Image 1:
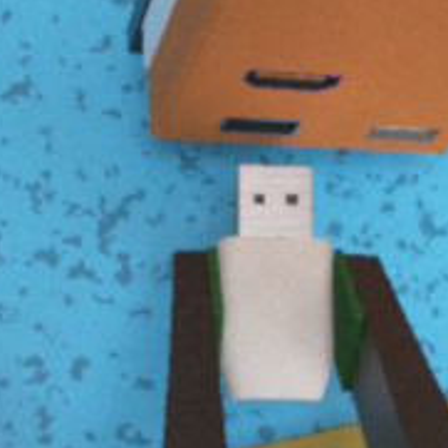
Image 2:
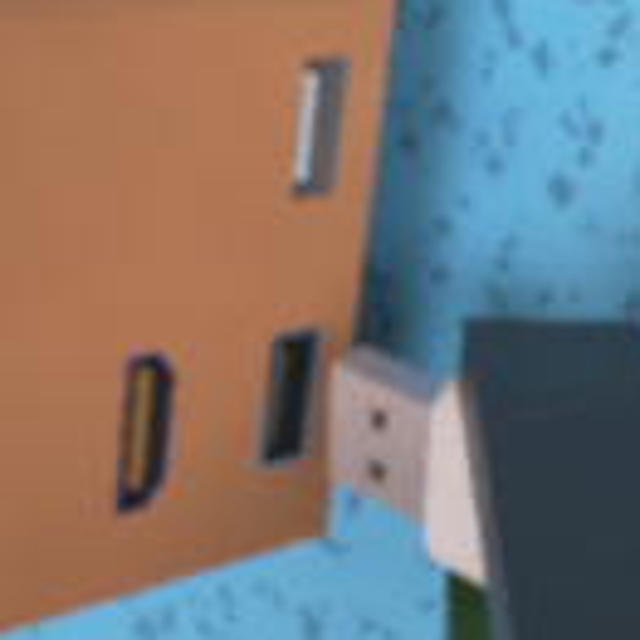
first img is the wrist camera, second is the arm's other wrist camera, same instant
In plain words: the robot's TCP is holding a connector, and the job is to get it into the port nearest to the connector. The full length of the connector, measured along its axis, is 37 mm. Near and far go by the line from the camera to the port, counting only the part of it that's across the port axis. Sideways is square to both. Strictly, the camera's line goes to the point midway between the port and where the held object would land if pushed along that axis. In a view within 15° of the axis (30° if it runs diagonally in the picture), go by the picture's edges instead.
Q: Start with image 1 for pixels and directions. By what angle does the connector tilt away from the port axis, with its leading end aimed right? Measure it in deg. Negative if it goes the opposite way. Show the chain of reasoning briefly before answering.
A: Leading end at x=273, y=168
30 mm back along its center line: x=274, y=354
If it were straight, that would be at x=287, y=350
The difference has a component of 13.5 px left
At about 6.47 px/mm, that's 13.5 / 6.47 = 2.1 mm
Its back end leans asin(2.1 / 30) = 4° that way, so its leading end points right
So: 4

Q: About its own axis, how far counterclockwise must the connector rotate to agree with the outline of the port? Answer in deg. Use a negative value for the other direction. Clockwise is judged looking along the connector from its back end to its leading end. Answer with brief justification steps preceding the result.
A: Across its leading end, its midline runs from x=236, y=167 to x=309, y=169
Matched to the port, that would run from x=238, y=165 to x=308, y=171
So it's rolled about 10° counterclockwise
So: -10

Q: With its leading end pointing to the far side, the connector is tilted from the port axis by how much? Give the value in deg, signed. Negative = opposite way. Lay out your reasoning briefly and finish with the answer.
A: If it were straight, the connector would be seen about 68° from end-on
It's seen about 75° from end-on
Its back end leans 75 - 68 = 7° to the far side, so its leading end points to the near side
So: -7
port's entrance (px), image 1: x=260, y=126
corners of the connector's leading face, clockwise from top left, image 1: x=238, y=163, x=312, y=166, x=307, y=173, x=235, y=171
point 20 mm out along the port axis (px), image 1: x=268, y=241
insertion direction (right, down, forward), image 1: [-0.04, -0.94, 0.34]
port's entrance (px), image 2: x=289, y=398
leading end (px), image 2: x=344, y=411
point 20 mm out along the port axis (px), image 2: x=442, y=483
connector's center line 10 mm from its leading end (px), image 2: x=433, y=454
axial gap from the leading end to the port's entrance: 7.5 mm
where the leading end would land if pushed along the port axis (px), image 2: x=289, y=381
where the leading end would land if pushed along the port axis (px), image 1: x=270, y=126

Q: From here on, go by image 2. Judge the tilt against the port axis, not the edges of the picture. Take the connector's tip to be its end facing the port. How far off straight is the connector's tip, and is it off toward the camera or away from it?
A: 7°, toward the camera

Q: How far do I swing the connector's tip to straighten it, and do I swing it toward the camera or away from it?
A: 7°, away from the camera
